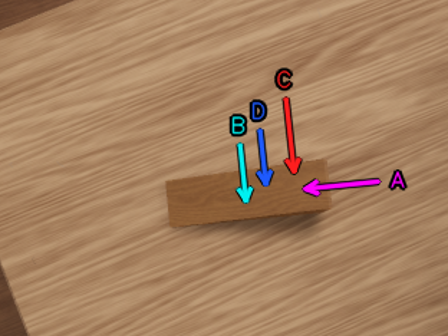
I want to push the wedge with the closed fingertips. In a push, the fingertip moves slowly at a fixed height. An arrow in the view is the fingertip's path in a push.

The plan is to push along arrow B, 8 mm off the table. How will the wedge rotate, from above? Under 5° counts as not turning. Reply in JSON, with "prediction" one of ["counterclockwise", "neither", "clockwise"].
{"prediction": "counterclockwise"}
